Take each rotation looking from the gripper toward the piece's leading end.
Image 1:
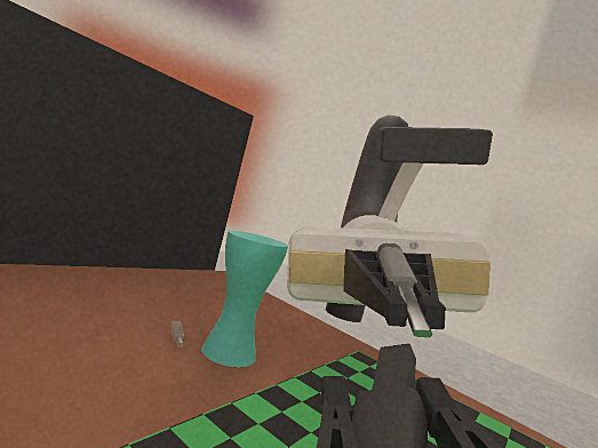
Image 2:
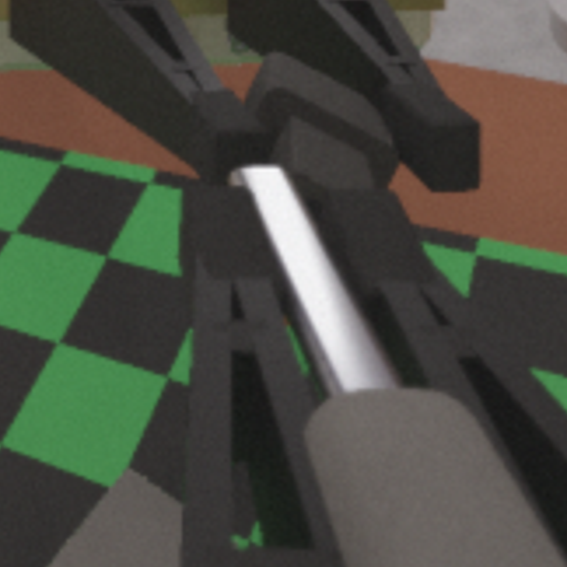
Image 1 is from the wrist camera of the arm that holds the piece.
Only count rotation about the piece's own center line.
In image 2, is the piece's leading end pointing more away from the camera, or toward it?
Toward
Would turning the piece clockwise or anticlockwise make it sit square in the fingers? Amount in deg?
26 deg clockwise
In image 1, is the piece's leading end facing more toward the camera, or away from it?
Away
